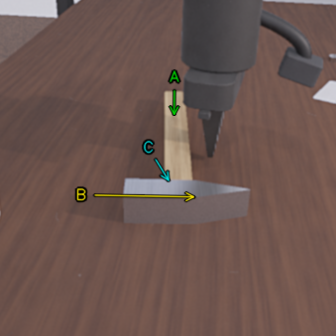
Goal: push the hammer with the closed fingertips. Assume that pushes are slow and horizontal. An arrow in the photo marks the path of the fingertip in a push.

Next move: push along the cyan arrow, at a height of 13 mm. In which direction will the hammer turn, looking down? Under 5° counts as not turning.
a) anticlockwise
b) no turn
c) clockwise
c
